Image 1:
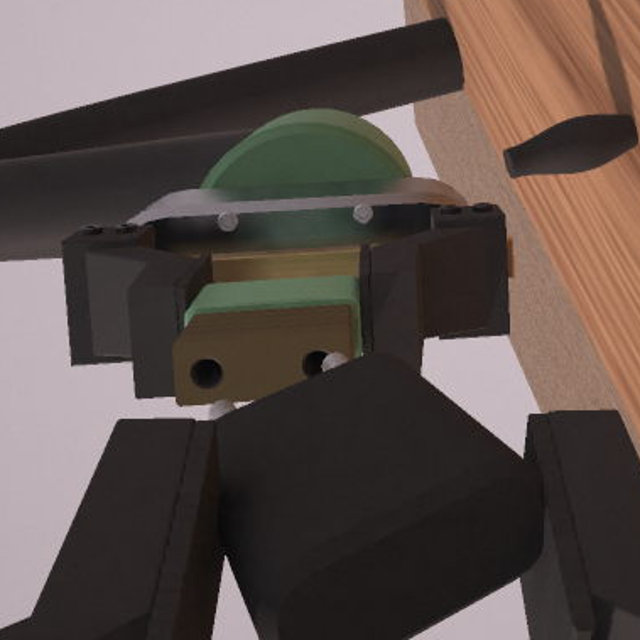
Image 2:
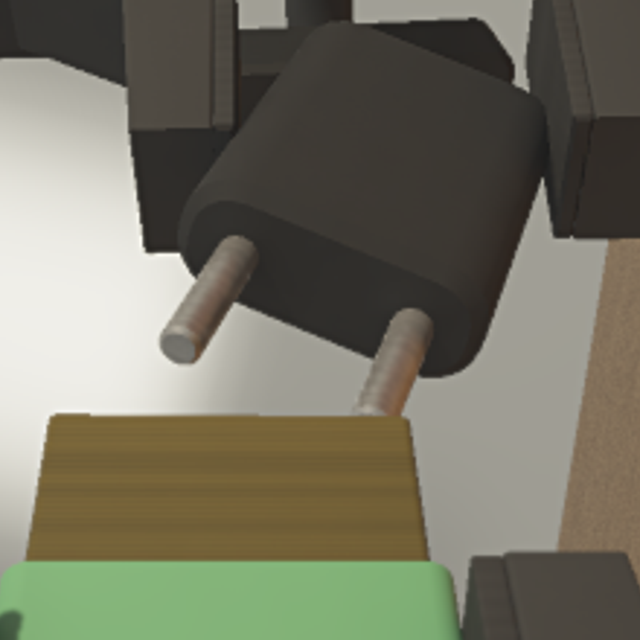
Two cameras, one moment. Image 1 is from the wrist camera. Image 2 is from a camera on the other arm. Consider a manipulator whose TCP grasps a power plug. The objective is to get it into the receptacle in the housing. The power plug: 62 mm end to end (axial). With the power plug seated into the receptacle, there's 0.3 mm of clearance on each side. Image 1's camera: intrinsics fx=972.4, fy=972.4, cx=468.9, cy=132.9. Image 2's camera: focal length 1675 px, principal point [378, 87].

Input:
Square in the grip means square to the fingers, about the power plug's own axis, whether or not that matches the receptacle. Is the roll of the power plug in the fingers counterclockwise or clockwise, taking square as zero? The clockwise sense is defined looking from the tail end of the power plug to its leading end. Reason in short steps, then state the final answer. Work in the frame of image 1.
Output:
Across its leading end, its midline runs from [209, 417] to [345, 359]
Square in the fingers, that would run from [205, 396] to [348, 379]
So it's rolled about 17° counterclockwise
Answer: counterclockwise

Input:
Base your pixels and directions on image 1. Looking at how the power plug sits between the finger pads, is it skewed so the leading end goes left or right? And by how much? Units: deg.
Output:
left, 18 degrees

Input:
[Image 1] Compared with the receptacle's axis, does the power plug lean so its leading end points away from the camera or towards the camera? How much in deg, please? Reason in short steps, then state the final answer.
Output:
Leading end at [279, 387]
50 mm back along its center line: [381, 523]
If it were straight, that would be at [235, 545]
The difference has a component of 45.7 px towards the camera
At about 8.67 px/mm, that's 45.7 / 8.67 = 5.3 mm
Its tail end leans asin(5.3 / 50) = 6° that way, so its leading end points away from the camera
Answer: away, 6 degrees

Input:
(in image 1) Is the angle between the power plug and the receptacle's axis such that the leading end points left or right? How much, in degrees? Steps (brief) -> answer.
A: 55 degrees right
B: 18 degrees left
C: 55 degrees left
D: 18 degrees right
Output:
Leading end at [279, 387]
50 mm back along its center line: [381, 523]
If it were straight, that would be at [235, 545]
The difference has a component of 135.1 px right
At about 8.89 px/mm, that's 135.1 / 8.89 = 15.2 mm
Its tail end leans asin(15.2 / 50) = 18° that way, so its leading end points left
Answer: B

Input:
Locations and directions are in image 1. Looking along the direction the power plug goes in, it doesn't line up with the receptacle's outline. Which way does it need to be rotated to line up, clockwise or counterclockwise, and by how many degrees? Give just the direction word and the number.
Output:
clockwise 13

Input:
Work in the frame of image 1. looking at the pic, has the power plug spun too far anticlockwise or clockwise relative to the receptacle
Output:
anticlockwise

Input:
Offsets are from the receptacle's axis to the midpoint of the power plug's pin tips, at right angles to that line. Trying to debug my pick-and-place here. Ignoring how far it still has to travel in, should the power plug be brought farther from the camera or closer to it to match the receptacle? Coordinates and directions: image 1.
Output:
Farther

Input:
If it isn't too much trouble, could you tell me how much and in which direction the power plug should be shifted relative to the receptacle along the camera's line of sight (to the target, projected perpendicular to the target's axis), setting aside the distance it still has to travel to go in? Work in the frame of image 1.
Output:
2.0 mm away from the camera
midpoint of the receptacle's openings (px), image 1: [263, 369]
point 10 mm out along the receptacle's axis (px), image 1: [256, 389]
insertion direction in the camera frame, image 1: [-0.10, -0.09, 0.99]
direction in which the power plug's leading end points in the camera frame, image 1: [-0.41, -0.07, 0.91]
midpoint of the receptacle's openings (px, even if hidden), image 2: [229, 468]
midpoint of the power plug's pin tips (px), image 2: [273, 388]
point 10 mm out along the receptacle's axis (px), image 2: [230, 395]
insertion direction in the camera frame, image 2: [0.07, 0.45, -0.89]
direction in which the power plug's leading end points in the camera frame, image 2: [-0.25, 0.42, -0.87]
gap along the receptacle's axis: 12.1 mm
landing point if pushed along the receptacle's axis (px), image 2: [275, 475]
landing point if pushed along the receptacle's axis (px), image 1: [285, 363]
